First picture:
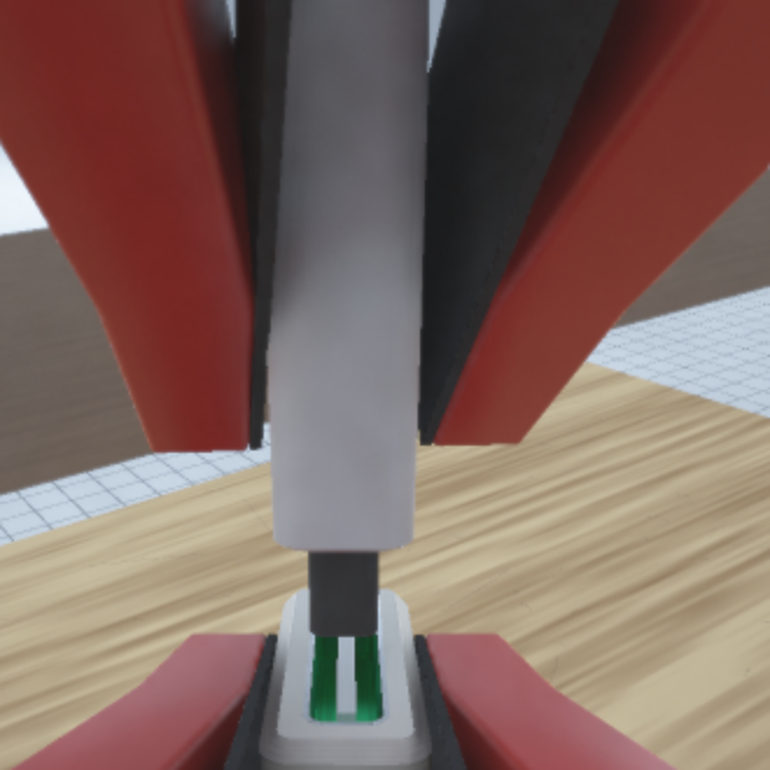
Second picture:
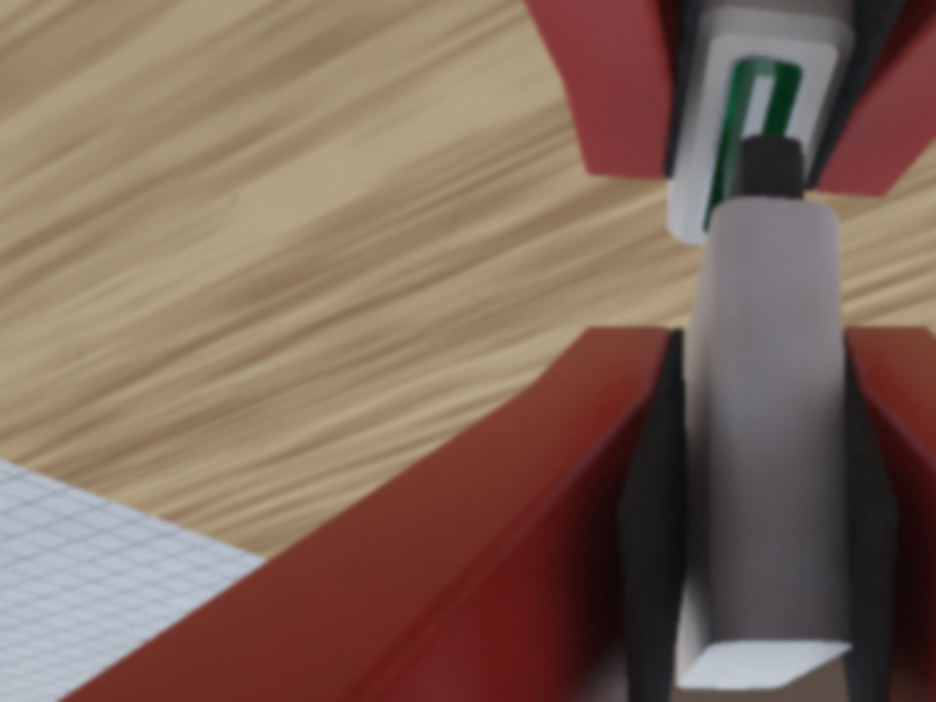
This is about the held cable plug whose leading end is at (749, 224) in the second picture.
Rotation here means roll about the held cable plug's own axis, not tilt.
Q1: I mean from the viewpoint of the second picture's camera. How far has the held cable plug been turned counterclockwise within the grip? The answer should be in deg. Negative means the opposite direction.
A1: -8
